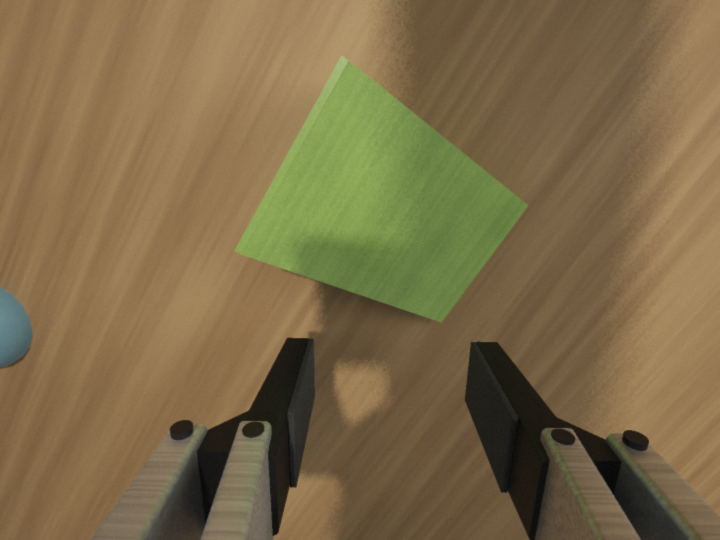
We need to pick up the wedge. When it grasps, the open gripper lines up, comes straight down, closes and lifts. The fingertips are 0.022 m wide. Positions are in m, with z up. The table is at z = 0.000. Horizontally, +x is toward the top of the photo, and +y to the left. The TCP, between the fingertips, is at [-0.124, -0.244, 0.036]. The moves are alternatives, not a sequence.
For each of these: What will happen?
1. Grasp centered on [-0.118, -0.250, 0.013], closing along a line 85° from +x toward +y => It slips out of the fingers as they lift.
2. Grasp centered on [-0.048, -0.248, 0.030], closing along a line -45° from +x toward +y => A finger hits the wedge on the way in.
